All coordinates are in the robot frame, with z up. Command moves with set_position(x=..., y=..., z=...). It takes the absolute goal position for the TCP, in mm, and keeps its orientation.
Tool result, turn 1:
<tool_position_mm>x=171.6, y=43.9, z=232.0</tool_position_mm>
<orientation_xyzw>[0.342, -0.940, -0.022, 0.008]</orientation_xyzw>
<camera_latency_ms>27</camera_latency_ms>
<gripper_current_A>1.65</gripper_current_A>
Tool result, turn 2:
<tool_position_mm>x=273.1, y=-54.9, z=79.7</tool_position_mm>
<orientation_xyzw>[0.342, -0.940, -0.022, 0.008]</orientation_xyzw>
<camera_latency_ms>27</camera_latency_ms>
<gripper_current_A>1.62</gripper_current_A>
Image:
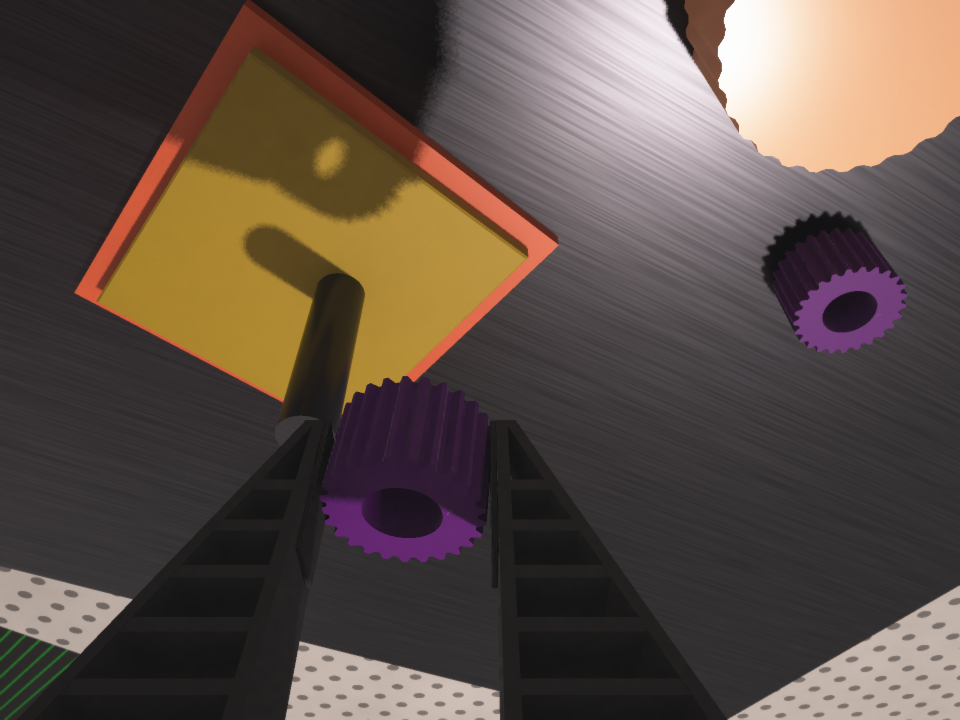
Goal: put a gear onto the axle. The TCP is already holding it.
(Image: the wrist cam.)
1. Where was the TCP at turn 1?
x=171.6, y=43.9, z=232.0
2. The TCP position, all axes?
x=273.1, y=-54.9, z=79.7
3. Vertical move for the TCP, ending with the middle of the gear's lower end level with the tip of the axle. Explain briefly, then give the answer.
Now at x=273.1, y=-54.9, z=79.7
Move by x=0.0, y=0.0, z=-14.8
x: 273.1 + 0.0 = 273.1
y: -54.9 + 0.0 = -54.9
z: 79.7 - 14.8 = 64.9
=> set_position(x=273.1, y=-54.9, z=64.9)
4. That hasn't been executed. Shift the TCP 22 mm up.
set_position(x=273.1, y=-54.9, z=101.7)
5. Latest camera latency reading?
27 ms
